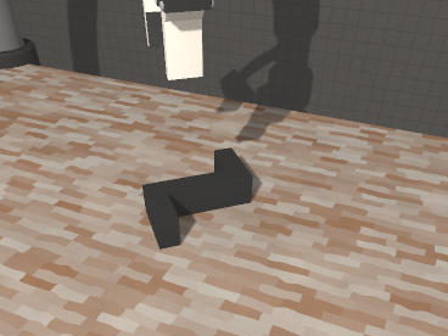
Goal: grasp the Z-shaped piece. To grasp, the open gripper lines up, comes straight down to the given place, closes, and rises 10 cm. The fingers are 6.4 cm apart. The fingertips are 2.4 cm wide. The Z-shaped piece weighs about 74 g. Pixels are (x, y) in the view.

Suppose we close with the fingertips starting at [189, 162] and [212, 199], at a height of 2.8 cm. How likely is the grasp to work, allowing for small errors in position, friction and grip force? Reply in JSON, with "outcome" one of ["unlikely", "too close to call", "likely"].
{"outcome": "too close to call"}
